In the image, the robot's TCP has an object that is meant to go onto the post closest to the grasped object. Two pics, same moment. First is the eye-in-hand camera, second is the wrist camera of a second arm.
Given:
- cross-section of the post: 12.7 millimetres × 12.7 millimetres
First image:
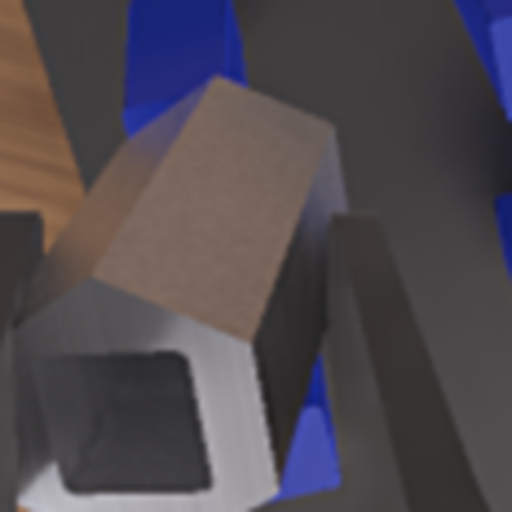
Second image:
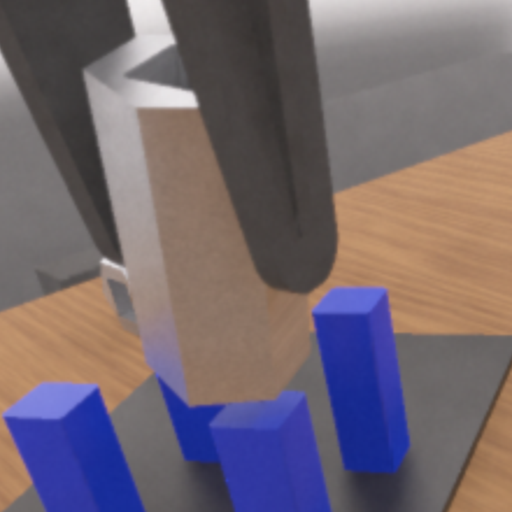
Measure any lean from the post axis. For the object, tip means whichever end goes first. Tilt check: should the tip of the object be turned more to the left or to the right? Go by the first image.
left

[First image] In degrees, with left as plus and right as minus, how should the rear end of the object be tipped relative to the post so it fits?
-14°

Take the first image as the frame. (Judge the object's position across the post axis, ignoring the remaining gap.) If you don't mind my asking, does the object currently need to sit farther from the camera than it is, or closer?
closer

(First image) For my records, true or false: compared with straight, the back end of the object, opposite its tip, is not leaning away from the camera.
True

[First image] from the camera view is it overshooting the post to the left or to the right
to the right

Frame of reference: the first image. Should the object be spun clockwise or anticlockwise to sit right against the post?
anticlockwise

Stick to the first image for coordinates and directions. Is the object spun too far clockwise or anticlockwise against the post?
clockwise

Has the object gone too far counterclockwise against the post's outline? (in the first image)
No
